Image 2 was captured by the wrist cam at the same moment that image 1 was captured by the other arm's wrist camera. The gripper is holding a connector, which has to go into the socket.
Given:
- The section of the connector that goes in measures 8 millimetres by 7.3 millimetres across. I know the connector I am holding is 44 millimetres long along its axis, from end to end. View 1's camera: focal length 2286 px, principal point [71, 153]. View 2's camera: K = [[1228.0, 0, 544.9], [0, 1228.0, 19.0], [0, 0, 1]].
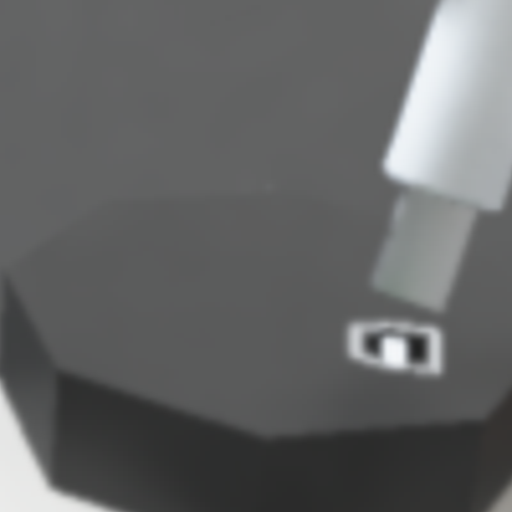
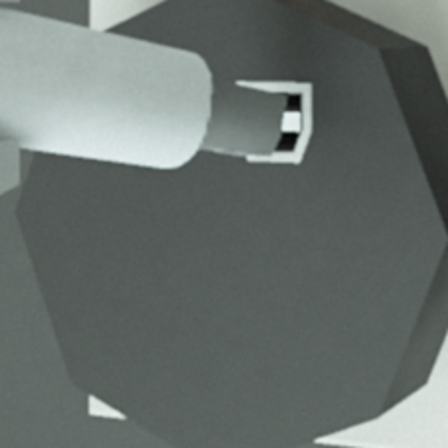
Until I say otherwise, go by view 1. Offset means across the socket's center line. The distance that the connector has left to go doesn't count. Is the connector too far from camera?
No
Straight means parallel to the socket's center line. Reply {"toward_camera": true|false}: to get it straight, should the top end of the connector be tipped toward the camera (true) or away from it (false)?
{"toward_camera": true}
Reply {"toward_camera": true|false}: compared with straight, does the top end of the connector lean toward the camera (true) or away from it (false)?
{"toward_camera": false}
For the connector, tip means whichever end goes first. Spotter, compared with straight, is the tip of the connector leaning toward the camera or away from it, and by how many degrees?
Toward the camera, 18°
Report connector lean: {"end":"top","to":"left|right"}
{"end":"top","to":"right"}
